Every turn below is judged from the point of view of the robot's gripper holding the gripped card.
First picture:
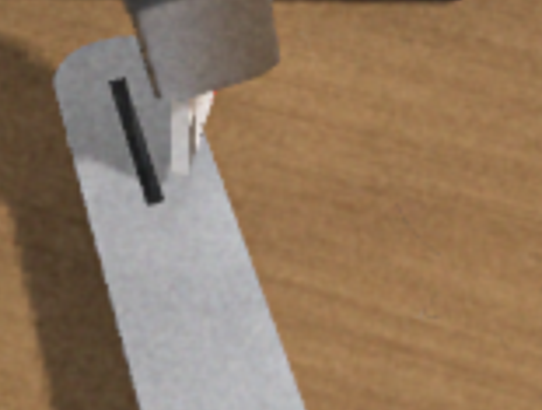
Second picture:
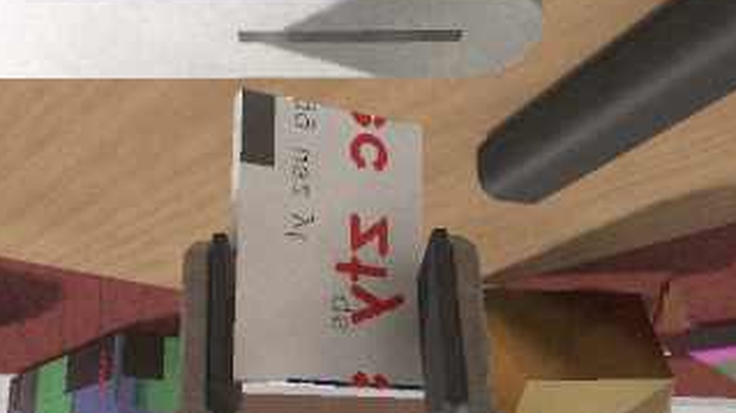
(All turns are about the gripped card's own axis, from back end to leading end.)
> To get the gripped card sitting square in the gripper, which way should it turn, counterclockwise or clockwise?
Counterclockwise
